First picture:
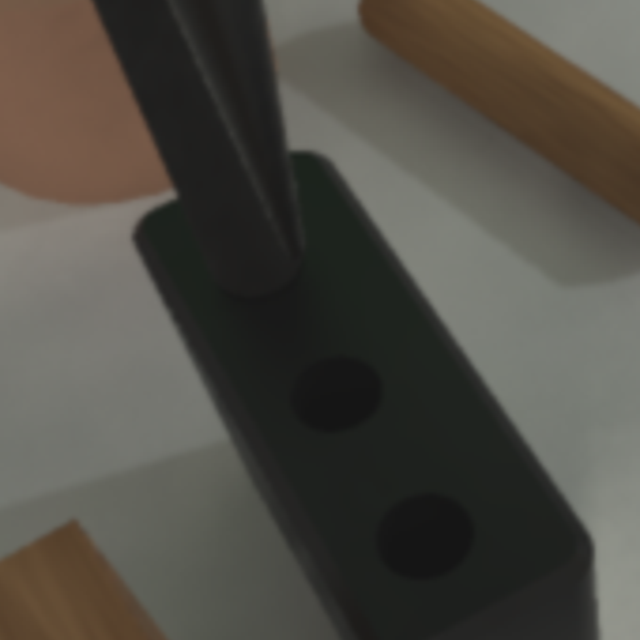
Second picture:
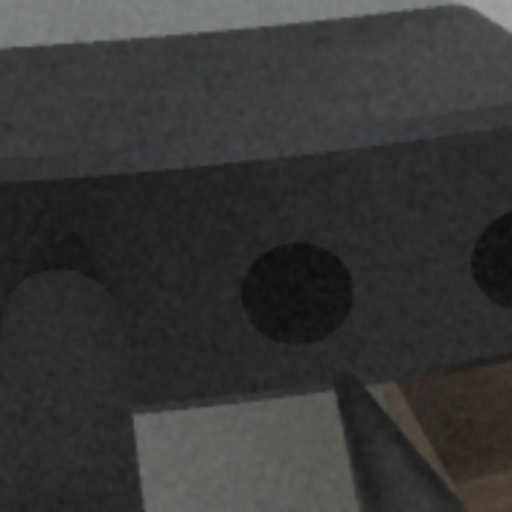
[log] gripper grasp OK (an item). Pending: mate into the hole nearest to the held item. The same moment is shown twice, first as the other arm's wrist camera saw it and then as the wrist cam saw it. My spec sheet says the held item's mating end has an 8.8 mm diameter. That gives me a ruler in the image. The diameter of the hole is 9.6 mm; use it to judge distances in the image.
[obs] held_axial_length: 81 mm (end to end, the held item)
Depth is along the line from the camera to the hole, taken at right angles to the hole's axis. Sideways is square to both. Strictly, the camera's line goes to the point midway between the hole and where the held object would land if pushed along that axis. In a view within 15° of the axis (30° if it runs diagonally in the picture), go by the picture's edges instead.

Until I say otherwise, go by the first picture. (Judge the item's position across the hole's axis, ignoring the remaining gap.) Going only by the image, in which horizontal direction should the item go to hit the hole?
Leftward
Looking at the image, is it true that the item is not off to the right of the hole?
No
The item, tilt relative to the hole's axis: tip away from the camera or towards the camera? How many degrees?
towards, 1°
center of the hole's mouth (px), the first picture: (336, 393)
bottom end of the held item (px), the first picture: (295, 251)
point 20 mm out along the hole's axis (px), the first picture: (291, 266)
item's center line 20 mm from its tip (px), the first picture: (240, 72)
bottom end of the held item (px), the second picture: (345, 381)
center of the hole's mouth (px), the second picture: (297, 294)
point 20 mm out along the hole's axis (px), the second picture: (336, 380)
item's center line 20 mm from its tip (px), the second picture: (399, 493)
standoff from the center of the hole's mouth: 22.0 mm
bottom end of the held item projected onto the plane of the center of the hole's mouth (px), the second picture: (301, 286)
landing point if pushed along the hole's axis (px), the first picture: (344, 393)
